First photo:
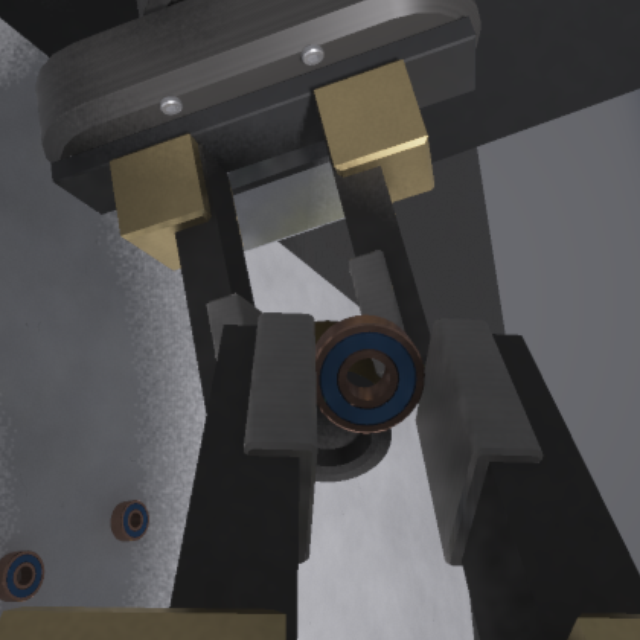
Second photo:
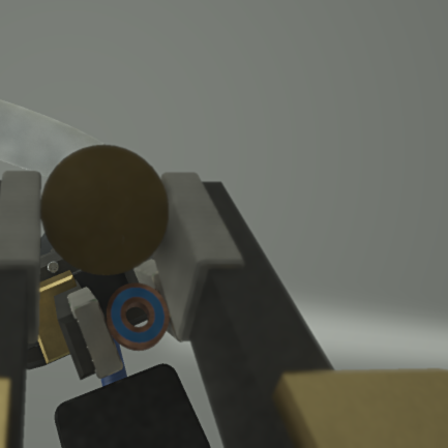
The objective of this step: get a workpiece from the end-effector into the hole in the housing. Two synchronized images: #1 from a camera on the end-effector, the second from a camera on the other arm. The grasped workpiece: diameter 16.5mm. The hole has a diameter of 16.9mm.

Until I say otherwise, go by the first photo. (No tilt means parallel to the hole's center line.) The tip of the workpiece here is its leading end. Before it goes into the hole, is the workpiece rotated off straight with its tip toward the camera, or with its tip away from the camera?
It's rotated with its tip away from the camera.

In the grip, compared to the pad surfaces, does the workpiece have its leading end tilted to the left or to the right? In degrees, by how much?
1° right

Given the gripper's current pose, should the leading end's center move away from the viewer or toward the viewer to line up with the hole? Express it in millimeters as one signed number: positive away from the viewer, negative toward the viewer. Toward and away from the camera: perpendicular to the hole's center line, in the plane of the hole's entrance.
+28.7
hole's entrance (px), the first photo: (329, 440)
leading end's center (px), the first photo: (364, 367)
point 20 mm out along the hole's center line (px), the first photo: (333, 525)
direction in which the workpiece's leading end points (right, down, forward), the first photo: [-0.03, -0.17, 0.98]
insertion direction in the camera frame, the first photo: [-0.02, -0.54, 0.84]
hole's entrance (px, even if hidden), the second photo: (91, 212)
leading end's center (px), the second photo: (137, 314)
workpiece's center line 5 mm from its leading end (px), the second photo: (136, 317)
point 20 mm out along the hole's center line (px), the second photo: (83, 215)
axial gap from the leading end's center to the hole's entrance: 14.0 mm
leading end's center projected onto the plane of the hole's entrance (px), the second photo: (150, 325)
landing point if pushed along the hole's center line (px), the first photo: (357, 316)
